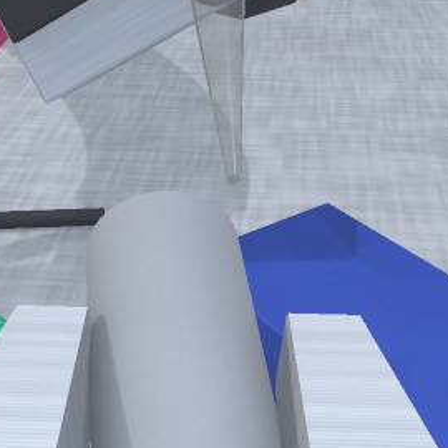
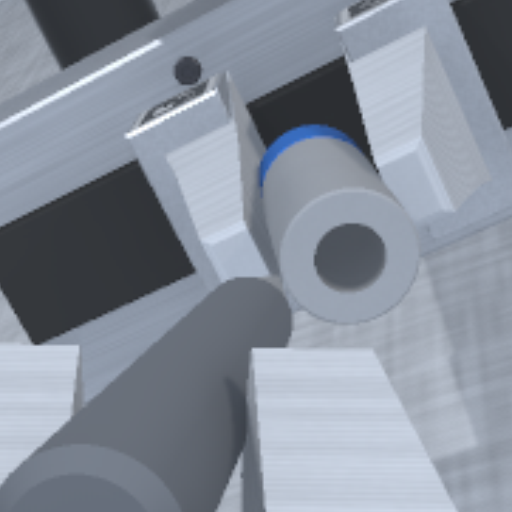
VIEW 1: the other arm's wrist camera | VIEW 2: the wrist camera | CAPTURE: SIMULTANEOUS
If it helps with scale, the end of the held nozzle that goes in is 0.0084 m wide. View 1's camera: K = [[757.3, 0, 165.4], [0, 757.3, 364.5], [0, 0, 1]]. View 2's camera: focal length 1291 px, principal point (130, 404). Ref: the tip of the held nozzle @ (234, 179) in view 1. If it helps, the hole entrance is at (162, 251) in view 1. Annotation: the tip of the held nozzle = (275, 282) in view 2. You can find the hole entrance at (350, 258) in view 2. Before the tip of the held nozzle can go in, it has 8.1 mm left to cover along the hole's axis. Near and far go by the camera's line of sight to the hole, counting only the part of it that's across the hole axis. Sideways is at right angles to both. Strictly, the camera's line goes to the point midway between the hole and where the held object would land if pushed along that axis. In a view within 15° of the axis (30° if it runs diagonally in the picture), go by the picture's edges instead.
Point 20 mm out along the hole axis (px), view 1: (150, 154)
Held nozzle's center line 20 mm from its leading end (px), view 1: (223, 64)
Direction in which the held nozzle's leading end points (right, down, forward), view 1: [0.03, 0.89, -0.46]
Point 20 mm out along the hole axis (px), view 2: (372, 304)
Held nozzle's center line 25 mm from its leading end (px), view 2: (257, 307)
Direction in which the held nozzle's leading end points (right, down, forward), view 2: [0.18, -0.19, 0.96]
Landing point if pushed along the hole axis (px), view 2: (270, 265)
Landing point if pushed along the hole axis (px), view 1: (244, 221)
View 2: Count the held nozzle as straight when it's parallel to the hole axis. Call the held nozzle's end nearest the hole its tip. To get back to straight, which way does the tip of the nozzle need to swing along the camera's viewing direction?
Toward the camera
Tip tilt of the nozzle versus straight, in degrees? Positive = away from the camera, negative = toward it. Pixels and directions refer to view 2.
+13°
